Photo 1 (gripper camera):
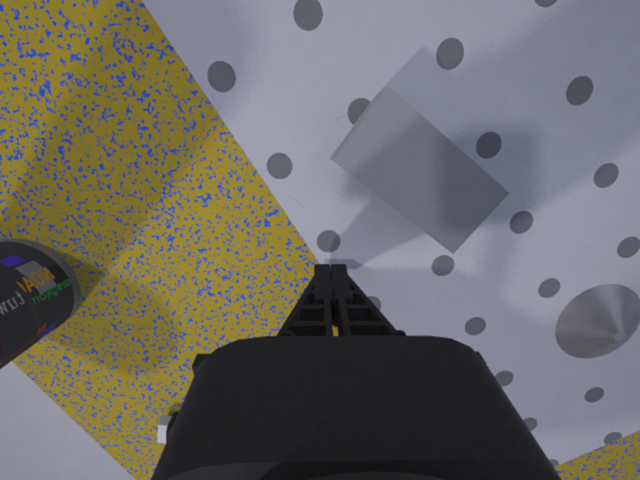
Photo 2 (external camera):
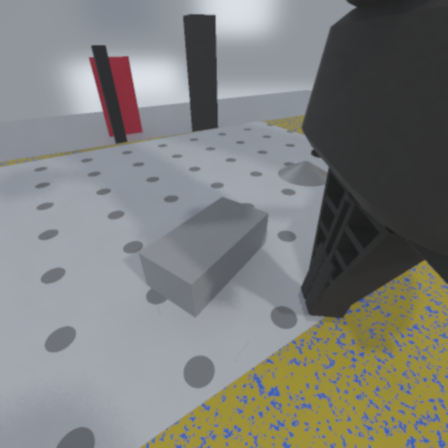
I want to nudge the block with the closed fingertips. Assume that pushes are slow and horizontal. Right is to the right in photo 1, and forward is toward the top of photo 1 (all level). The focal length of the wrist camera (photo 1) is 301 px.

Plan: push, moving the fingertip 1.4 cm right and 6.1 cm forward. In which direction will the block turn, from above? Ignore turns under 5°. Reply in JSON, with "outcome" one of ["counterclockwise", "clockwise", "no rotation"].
{"outcome": "clockwise"}
